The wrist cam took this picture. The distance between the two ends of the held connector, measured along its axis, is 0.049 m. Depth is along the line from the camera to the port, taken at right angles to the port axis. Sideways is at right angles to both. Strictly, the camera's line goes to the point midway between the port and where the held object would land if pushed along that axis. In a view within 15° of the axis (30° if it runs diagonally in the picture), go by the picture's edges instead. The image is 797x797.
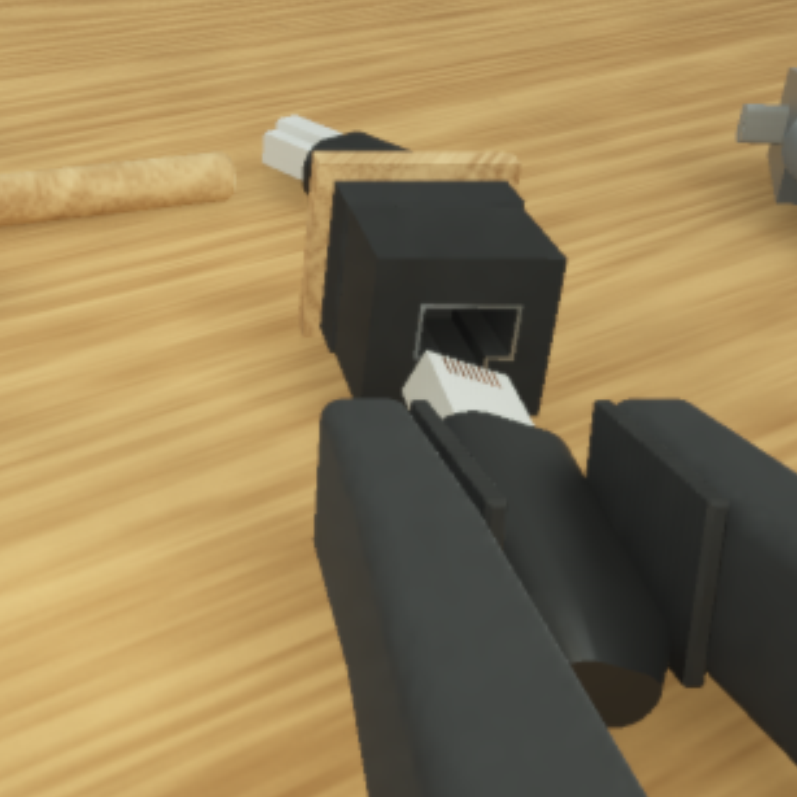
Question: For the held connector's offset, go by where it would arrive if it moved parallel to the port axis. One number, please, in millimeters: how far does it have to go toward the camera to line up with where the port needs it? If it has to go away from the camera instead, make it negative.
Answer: +1.4 mm
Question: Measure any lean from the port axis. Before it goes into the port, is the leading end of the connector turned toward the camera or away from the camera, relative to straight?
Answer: toward
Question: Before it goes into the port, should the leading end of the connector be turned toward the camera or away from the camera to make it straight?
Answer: away
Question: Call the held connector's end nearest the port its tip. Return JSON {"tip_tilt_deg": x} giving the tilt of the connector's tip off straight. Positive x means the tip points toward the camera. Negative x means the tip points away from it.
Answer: {"tip_tilt_deg": 5}
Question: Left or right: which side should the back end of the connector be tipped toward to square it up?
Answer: Right
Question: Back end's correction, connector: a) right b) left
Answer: a
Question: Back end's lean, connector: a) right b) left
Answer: b
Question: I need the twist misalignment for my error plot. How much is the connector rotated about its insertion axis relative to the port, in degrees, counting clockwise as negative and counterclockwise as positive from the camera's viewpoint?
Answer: -20°
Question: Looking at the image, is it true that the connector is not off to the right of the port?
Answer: Yes
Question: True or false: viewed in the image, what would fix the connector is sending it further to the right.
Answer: True
